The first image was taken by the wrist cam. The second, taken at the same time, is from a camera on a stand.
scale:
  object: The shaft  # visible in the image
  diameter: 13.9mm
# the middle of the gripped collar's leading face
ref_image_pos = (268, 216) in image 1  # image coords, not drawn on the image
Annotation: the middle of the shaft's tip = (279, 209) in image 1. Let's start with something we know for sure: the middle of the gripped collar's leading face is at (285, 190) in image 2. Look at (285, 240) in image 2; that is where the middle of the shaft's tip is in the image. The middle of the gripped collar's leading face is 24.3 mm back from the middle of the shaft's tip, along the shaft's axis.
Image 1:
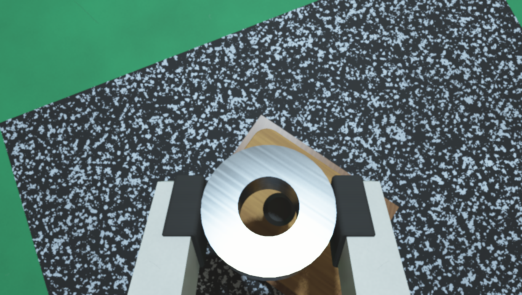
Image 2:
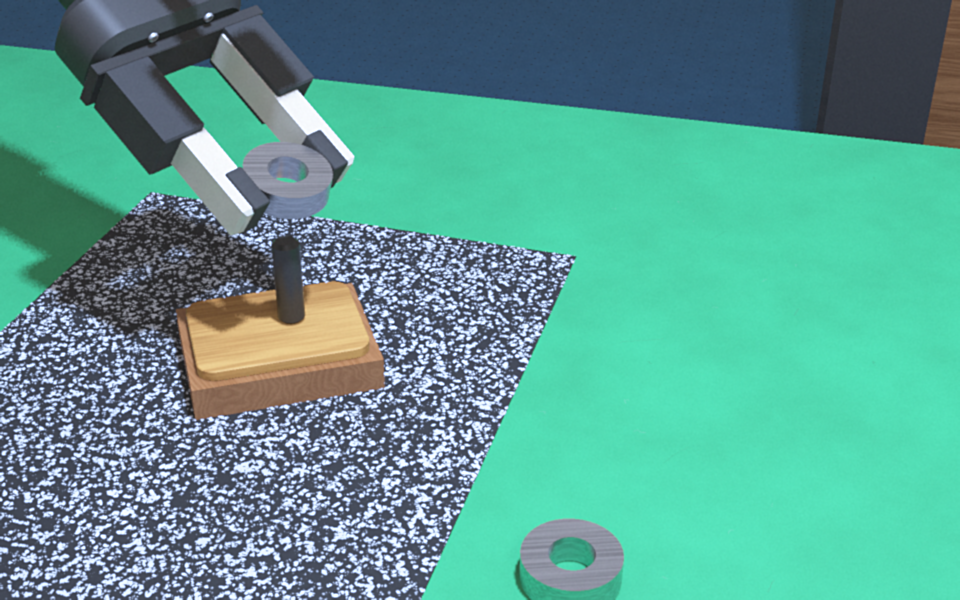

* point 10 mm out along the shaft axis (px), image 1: (280, 209)
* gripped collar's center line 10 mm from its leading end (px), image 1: (268, 208)
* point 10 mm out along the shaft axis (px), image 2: (283, 222)
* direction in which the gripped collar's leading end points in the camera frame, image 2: [-0.21, 0.72, 0.66]
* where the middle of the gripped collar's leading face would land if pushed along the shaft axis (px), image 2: (288, 235)
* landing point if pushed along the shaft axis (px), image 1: (268, 215)

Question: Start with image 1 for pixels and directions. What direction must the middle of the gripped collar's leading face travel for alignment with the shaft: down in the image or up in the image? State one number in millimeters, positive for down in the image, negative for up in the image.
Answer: -2.4

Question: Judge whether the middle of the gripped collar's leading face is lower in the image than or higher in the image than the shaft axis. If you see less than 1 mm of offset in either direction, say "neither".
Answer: lower

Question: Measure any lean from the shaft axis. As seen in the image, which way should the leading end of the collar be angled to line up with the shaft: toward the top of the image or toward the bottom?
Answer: top

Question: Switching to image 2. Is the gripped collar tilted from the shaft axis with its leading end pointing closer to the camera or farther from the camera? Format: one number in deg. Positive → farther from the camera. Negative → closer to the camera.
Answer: 12

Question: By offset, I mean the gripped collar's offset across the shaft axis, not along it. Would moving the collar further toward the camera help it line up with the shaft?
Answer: Yes
